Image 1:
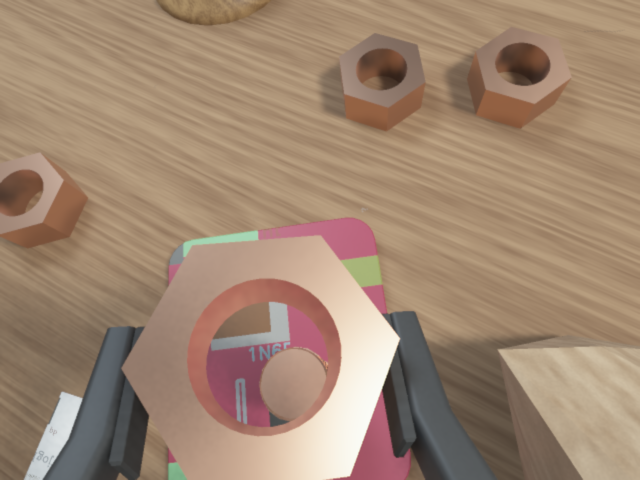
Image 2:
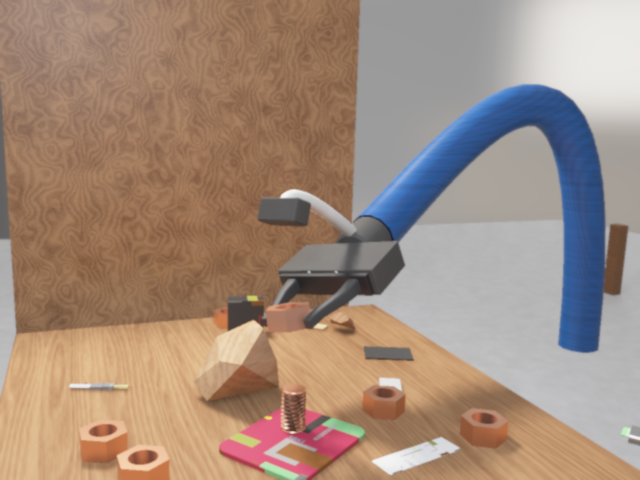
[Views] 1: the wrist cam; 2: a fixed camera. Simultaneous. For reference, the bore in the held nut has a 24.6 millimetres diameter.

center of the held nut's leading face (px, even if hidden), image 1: [267, 361]
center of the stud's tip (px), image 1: [293, 382]
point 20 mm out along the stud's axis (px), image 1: [282, 381]
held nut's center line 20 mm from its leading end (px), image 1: [265, 353]
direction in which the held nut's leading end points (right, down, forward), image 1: [-0.09, 0.33, 0.94]
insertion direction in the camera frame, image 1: [0.10, 0.32, 0.94]
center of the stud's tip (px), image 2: [294, 388]
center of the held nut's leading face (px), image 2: [290, 327]
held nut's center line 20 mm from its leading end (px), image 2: [287, 306]
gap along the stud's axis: 6.0 cm
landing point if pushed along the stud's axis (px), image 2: [289, 387]
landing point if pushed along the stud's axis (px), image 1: [306, 374]
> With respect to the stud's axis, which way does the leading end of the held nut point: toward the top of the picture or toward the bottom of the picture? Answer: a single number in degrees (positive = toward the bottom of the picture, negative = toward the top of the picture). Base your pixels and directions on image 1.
0.1
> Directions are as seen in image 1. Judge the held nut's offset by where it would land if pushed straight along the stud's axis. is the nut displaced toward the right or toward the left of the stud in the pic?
toward the right
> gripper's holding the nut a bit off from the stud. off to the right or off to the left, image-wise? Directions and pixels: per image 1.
to the right
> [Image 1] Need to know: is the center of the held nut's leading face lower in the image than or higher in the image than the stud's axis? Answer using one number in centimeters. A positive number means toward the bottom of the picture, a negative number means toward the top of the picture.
-0.3
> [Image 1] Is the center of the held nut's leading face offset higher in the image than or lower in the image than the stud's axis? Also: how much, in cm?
higher, 0.3 cm
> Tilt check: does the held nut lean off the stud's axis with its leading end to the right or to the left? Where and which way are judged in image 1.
left
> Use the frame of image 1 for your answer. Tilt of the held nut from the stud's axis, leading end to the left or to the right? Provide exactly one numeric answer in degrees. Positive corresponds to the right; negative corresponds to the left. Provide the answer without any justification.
-11.1
